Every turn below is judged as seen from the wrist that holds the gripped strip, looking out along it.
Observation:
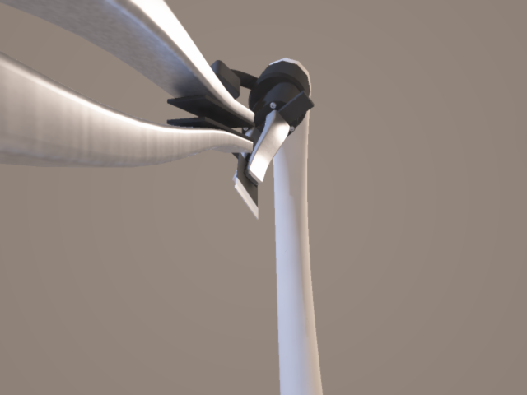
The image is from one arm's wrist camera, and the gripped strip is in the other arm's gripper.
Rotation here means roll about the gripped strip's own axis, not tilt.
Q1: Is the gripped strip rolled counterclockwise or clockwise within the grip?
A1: counterclockwise
